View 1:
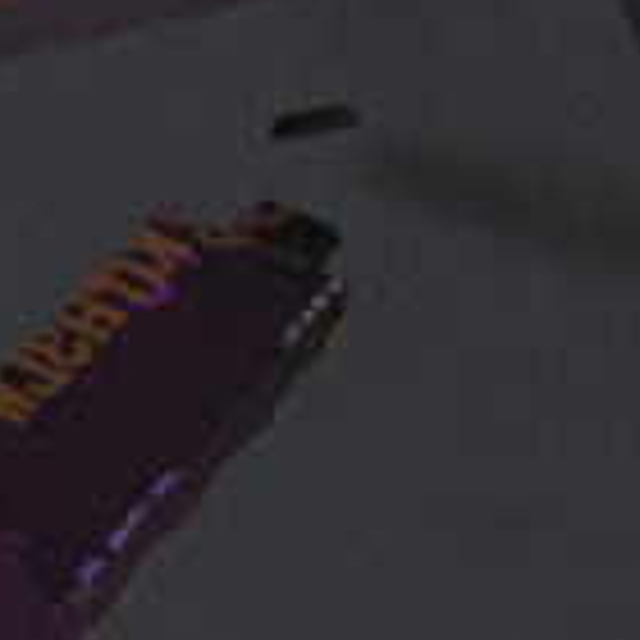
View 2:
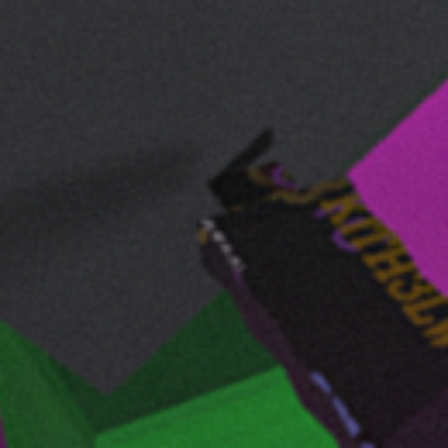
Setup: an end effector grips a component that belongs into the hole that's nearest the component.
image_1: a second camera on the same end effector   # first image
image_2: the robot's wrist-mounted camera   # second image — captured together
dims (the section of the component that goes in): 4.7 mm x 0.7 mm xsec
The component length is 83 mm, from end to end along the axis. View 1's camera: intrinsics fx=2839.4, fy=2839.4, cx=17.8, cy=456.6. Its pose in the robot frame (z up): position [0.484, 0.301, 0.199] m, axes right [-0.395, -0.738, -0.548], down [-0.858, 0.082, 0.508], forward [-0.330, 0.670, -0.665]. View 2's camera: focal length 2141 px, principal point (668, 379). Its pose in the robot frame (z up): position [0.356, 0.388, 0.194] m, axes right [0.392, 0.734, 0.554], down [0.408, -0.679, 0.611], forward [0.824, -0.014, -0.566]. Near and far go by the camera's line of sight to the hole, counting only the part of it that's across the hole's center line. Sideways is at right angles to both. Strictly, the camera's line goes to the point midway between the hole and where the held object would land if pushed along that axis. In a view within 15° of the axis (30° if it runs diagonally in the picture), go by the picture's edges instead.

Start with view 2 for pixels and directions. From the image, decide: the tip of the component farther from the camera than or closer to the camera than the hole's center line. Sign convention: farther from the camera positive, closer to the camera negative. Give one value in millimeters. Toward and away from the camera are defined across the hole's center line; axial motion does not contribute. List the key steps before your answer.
View 2: tip at (241, 175), hole at (244, 160)
View 1: tip at (299, 217), hole at (311, 122)
Let g be the gap along the axis, d the offset away from view 2's camera, and s the offset to the right in view 2
s ≈ -0.7 mm
In view 2 it looks 0.6 mm out along the axis: 0.62 g + 0.78 d = 0.6
In view 1 it looks 3.6 mm out along the axis: 0.67 g - 0.46 d + 0.58 s = 3.6
Solving: g = 4.2 mm, d = -2.6 mm
Answer: -2.6
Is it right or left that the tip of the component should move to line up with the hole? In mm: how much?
right, 0.7 mm
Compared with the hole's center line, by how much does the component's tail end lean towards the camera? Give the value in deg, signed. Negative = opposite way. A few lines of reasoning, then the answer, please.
If it were straight, the component would be seen about 39° from end-on
It's seen about 41° from end-on
Its tail end leans 41 - 39 = 2° farther from the camera, so its tip points closer to the camera
Answer: -2
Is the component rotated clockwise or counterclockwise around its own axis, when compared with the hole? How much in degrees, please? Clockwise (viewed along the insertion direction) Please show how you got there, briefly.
Across its tip, its midline runs from (205, 186) to (277, 165)
Matched to the hole, that would run from (213, 201) to (269, 149)
So it's rolled about 33° clockwise
Answer: clockwise, 33°
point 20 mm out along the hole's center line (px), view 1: (97, 369)
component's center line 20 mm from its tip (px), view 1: (73, 464)
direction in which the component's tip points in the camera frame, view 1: [0.52, -0.55, 0.65]
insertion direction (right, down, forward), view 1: [0.51, -0.59, 0.63]
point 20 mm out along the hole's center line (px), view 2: (383, 341)
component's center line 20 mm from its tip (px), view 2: (393, 373)
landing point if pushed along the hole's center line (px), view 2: (214, 140)
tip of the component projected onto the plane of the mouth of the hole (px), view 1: (340, 169)
